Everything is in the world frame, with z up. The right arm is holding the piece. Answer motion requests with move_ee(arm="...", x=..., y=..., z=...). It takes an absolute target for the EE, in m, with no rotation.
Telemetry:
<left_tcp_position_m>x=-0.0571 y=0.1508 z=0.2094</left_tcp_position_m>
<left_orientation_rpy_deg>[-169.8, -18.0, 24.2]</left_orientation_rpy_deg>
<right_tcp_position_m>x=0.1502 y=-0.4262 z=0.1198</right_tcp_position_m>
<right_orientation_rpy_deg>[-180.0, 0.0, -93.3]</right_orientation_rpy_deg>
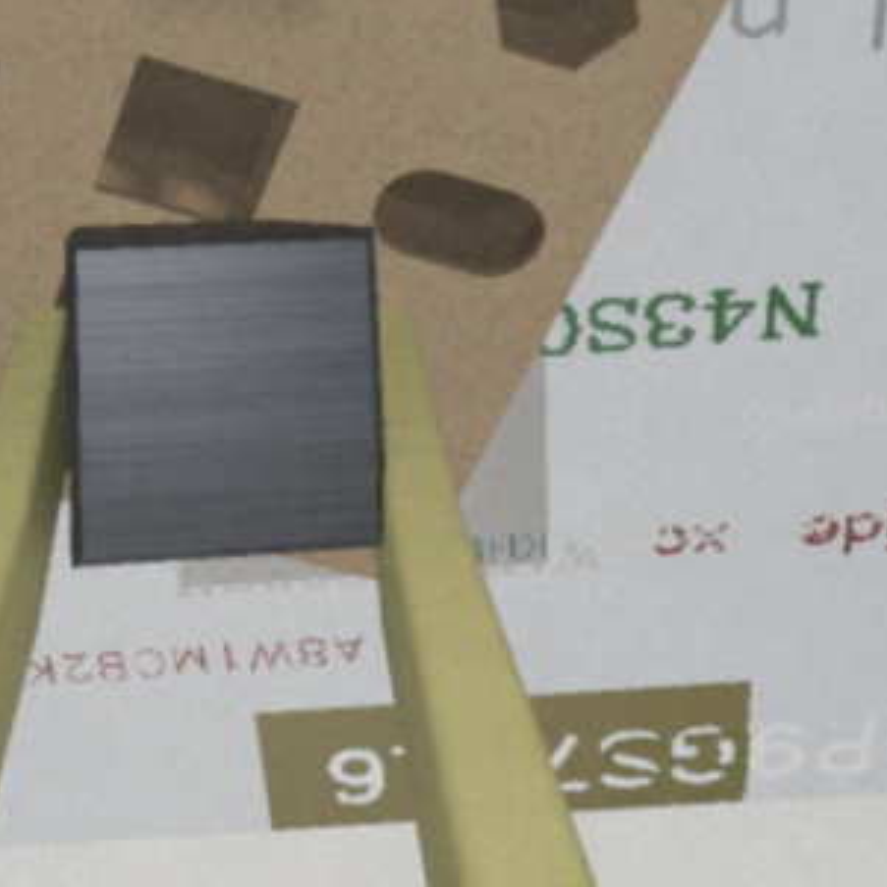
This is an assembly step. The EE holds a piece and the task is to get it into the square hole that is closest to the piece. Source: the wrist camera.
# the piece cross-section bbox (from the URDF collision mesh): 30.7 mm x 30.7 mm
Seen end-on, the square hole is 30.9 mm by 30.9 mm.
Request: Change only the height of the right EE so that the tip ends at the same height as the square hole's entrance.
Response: move_ee(arm="right", x=0.1502, y=-0.4262, z=0.0724)

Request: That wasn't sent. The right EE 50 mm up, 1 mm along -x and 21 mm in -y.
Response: move_ee(arm="right", x=0.1492, y=-0.4472, z=0.1698)

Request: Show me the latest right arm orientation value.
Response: [-180.0, 0.0, -93.3]
